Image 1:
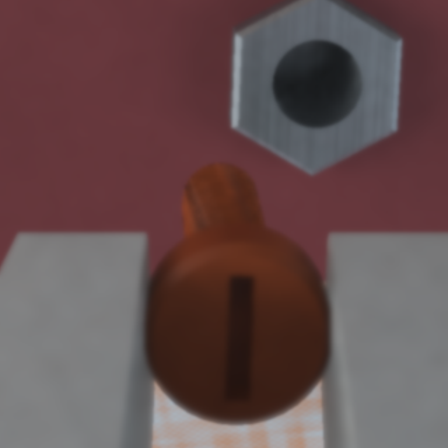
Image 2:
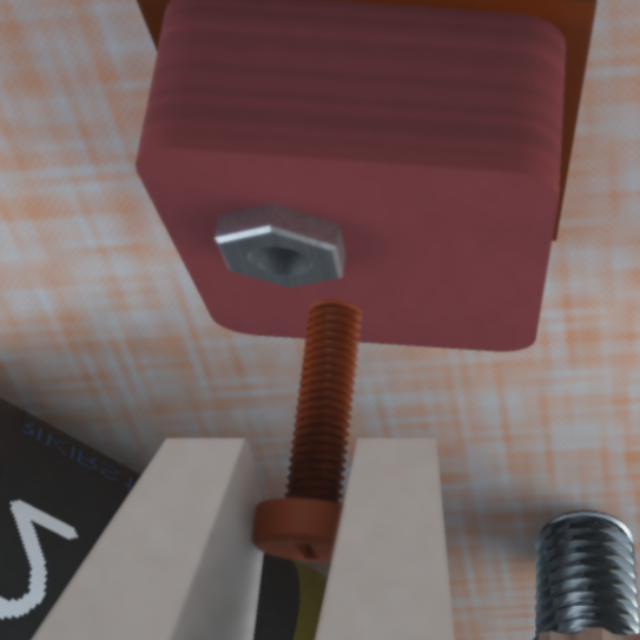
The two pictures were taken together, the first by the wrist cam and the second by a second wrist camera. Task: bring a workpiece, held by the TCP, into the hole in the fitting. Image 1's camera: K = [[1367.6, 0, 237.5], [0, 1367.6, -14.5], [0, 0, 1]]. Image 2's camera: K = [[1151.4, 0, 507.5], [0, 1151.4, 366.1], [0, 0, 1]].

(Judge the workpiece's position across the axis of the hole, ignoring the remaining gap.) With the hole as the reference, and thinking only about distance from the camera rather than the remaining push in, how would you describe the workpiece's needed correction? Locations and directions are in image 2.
Further from the camera
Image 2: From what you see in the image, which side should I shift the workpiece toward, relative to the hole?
The left
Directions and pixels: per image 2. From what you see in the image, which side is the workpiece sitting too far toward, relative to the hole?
The right
